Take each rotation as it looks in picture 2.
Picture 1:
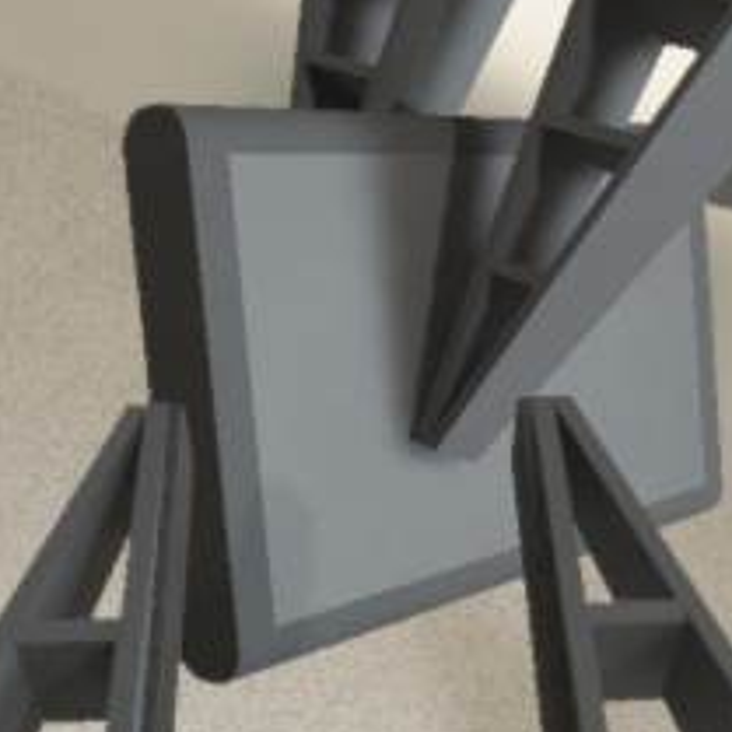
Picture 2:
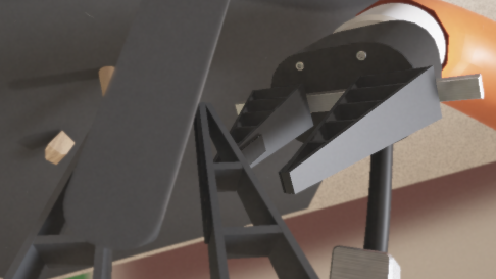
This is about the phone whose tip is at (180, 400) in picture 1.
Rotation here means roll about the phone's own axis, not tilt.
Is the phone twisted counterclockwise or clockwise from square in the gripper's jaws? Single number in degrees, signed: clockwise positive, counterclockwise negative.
19
